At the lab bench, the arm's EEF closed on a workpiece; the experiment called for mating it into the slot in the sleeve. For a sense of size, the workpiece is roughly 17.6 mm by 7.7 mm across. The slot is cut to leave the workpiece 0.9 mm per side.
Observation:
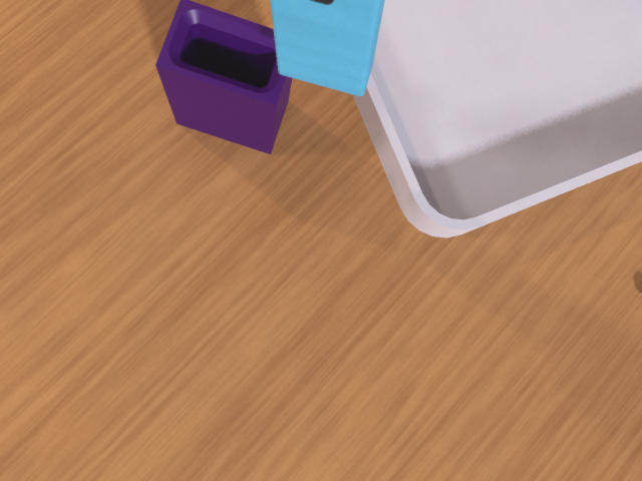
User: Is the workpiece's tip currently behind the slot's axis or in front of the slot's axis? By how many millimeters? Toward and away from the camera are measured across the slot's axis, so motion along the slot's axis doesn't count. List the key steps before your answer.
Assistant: Leading end at [325, 70], slot at [228, 51]
Gap along the axis ≈ 7.6 mm
Pushed straight in, it lands at [320, 86]
Its miss has a component of 23.7 px toward the viewer
Scale that way ≈ 4.47 px/mm
Offset = 23.7 / 4.47 = 5.3 mm
Answer: in front, 5.3 mm
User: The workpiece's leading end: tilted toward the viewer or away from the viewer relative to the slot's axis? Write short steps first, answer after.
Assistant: Leading end at [325, 70]
10 mm back along its center line: [326, 42]
If it were straight, that would be at [332, 47]
The difference has a component of 3.8 px away from the viewer
At about 5.13 px/mm, that's 3.8 / 5.13 = 0.7 mm
Its top leans asin(0.7 / 10) = 4° that way, so its leading end points toward the viewer
Answer: toward
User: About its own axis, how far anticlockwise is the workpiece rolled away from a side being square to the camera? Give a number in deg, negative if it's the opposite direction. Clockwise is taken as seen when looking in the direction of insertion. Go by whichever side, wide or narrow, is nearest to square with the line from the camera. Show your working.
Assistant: Across its leading end, its midline runs from [287, 60] to [363, 81]
Square to the camera, that would run from [285, 69] to [364, 72]
So it's rolled about 15° clockwise
Answer: -15
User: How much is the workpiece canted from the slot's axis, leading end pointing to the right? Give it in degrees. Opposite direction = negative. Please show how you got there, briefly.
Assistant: Leading end at [325, 70]
10 mm back along its center line: [326, 42]
If it were straight, that would be at [332, 47]
The difference has a component of 6.1 px to the left
At about 5.47 px/mm, that's 6.1 / 5.47 = 1.1 mm
Its top leans asin(1.1 / 10) = 6° that way, so its leading end points to the right
Answer: 6
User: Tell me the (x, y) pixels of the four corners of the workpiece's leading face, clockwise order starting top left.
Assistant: [291, 48], [367, 68], [359, 94], [283, 73]
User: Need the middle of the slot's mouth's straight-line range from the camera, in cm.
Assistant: 13.1 cm
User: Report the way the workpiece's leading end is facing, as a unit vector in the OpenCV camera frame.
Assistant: [-0.01, 0.23, 0.97]
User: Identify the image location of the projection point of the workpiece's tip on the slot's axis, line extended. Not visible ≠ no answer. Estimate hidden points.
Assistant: [227, 33]
